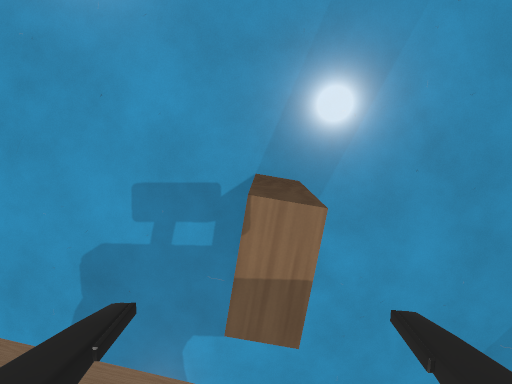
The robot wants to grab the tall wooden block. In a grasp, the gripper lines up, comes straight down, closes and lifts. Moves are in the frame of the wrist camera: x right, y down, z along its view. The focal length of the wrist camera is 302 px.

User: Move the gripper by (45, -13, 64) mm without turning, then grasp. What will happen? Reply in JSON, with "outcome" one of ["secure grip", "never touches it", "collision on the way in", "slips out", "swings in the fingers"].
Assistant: {"outcome": "collision on the way in"}
